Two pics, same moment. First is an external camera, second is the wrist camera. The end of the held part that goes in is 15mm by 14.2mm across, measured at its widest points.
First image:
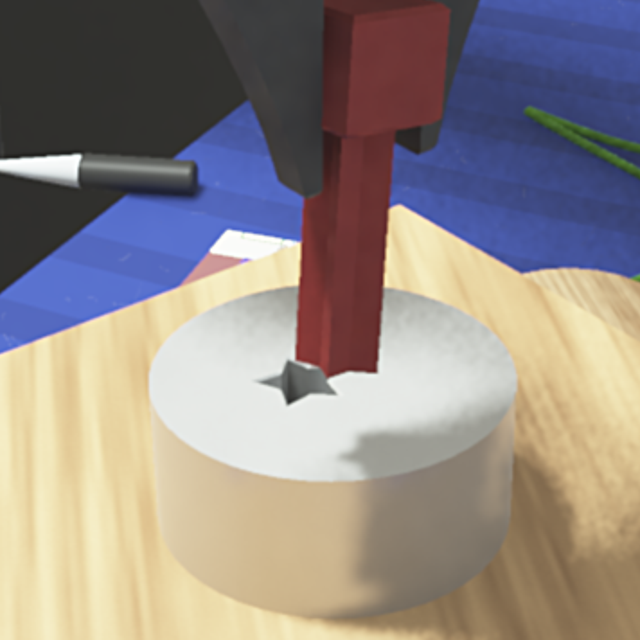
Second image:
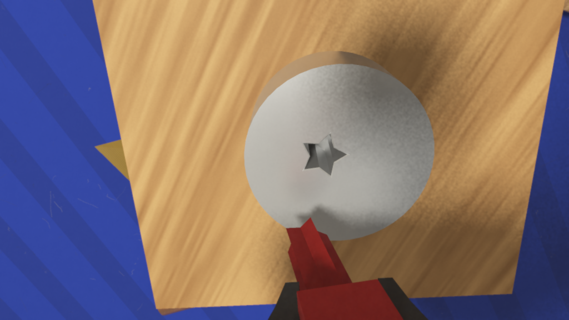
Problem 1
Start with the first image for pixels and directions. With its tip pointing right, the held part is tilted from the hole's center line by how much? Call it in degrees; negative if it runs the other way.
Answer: -4
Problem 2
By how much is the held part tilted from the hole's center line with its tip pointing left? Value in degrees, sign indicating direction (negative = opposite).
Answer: +4
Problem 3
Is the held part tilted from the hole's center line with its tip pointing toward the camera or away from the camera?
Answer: Toward
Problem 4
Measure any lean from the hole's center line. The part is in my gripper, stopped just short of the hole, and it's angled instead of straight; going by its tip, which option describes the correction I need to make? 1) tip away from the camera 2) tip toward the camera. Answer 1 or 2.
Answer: 1
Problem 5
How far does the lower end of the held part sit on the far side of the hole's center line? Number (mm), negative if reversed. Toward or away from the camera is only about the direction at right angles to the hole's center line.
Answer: -23.3
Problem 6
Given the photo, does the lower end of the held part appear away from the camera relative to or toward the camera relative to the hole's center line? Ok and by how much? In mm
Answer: 23.3 mm toward
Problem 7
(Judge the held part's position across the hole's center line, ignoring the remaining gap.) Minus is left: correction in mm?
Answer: -6.9 mm
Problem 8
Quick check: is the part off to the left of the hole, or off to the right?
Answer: It's off to the right.
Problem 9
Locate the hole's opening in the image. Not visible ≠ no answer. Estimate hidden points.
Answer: [301, 380]
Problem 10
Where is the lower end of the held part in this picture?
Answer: [339, 362]
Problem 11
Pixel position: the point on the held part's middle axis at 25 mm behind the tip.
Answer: [348, 226]
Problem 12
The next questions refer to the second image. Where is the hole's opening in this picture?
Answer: [323, 155]
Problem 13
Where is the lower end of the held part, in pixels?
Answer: [304, 237]
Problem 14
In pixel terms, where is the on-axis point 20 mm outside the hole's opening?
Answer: [328, 178]
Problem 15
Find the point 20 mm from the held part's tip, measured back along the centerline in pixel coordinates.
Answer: [317, 267]
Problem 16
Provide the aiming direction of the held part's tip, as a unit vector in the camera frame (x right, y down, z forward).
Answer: [-0.14, -0.28, 0.95]
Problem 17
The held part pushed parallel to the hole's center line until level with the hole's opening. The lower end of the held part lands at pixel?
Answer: [302, 211]
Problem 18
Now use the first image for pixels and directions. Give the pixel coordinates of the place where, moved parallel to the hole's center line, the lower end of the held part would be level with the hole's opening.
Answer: [340, 449]
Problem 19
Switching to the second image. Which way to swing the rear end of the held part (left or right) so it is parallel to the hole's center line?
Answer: Left
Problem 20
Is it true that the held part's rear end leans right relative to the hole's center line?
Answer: Yes
